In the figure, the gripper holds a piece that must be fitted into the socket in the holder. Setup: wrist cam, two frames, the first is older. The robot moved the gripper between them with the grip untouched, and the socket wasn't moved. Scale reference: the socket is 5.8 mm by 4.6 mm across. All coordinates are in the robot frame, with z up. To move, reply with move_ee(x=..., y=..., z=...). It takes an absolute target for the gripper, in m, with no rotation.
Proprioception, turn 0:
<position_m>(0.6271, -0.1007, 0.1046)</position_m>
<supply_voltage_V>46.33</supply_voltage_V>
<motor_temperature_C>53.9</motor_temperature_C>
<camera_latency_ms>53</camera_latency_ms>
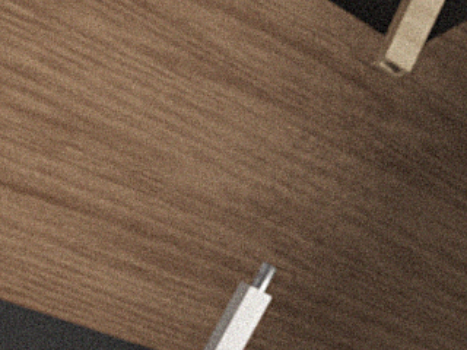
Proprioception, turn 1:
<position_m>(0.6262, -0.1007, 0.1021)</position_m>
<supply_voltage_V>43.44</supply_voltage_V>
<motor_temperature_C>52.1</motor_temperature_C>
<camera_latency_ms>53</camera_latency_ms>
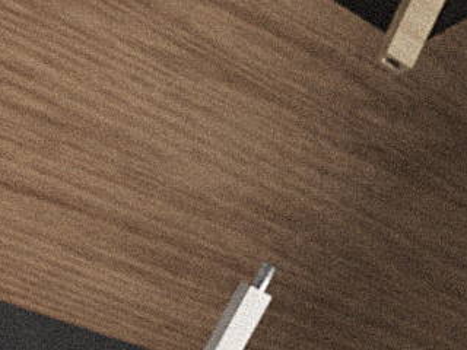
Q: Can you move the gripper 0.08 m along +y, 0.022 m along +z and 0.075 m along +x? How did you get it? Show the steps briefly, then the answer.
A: Now at (0.6262, -0.1007, 0.1021)
Move by (0.0750, 0.0800, 0.0220)
x: 0.6262 + 0.0750 = 0.7012
y: -0.1007 + 0.0800 = -0.0207
z: 0.1021 + 0.0220 = 0.1241
Final answer: move_ee(x=0.7012, y=-0.0207, z=0.1241)
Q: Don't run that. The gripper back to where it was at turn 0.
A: move_ee(x=0.6271, y=-0.1007, z=0.1046)
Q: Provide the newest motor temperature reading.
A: 52.1 C
